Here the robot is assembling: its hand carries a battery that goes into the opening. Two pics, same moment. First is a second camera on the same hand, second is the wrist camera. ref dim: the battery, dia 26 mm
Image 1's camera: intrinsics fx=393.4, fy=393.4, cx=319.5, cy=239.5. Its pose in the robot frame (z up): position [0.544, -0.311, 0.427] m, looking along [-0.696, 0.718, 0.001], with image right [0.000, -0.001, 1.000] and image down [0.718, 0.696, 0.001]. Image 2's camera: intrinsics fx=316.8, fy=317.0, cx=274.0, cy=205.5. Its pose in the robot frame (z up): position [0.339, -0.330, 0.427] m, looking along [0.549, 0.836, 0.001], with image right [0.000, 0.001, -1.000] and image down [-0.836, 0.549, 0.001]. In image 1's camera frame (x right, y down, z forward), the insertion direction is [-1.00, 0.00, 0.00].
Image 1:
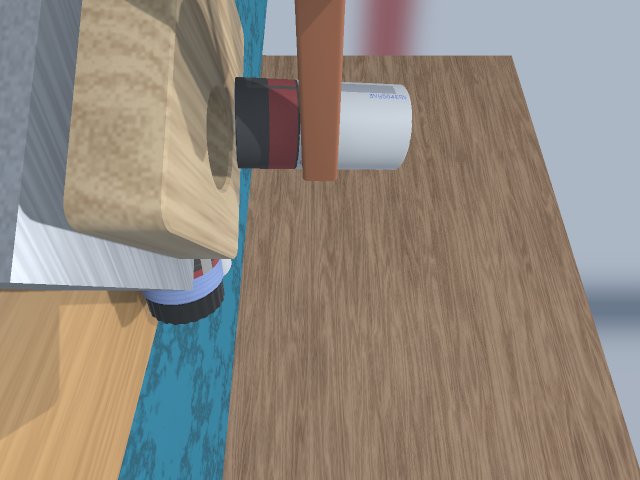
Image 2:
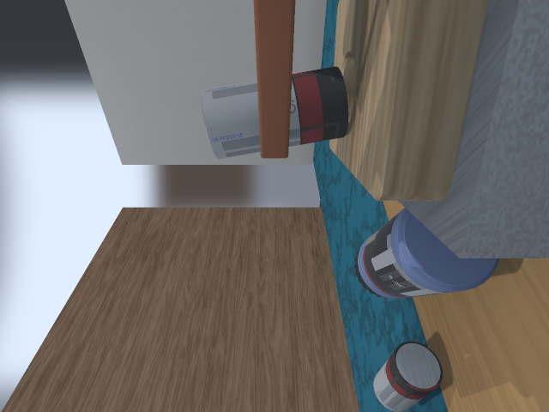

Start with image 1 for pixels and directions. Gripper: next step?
Tilt the battery's rear end 10 degrees to the near side, pivoting on its tip. Shift the battery 4.8 mm toward the bottom of the picture and 5.8 mm to the near side. Then slide it straight in.
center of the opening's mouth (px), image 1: (221, 141)
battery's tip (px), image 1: (236, 124)
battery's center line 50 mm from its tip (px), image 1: (396, 128)
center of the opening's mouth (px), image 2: (345, 92)
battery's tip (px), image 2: (339, 102)
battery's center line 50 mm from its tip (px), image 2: (210, 125)
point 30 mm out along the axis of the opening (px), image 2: (270, 92)
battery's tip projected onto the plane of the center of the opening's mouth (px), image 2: (348, 102)
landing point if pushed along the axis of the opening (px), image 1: (224, 124)

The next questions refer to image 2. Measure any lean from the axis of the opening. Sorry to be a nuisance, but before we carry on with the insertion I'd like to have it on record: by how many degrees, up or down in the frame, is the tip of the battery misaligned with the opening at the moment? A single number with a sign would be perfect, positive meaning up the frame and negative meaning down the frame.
+9°
